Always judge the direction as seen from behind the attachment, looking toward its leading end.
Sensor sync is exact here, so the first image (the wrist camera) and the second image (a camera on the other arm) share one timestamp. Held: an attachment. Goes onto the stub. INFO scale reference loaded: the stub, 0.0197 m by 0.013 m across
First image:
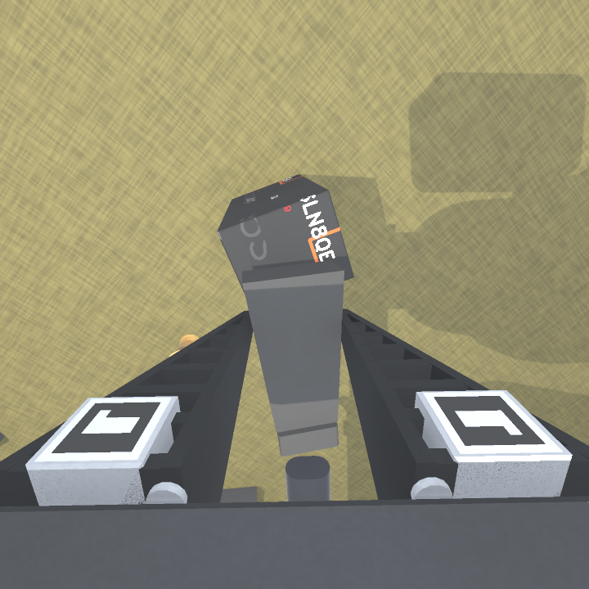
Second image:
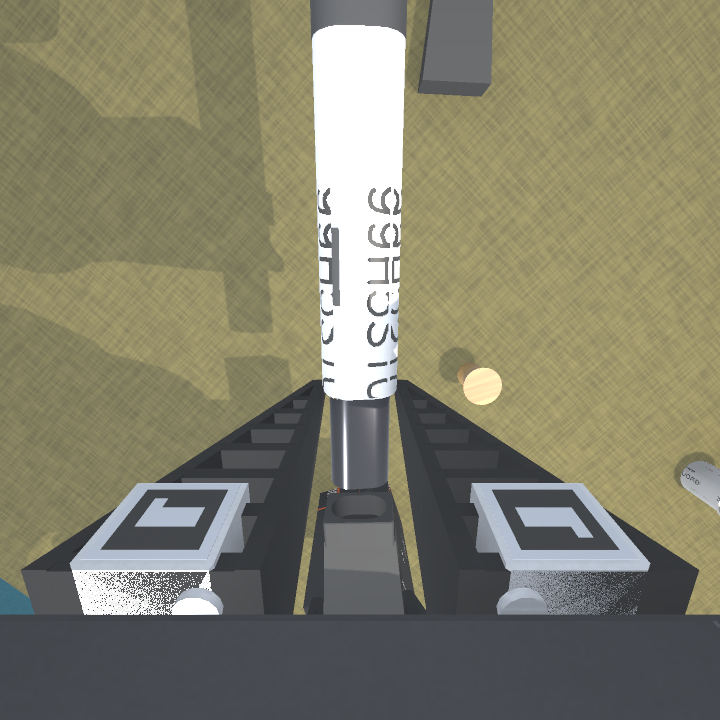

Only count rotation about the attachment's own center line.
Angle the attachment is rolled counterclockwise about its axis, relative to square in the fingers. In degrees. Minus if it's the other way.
9
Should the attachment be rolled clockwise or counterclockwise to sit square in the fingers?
clockwise
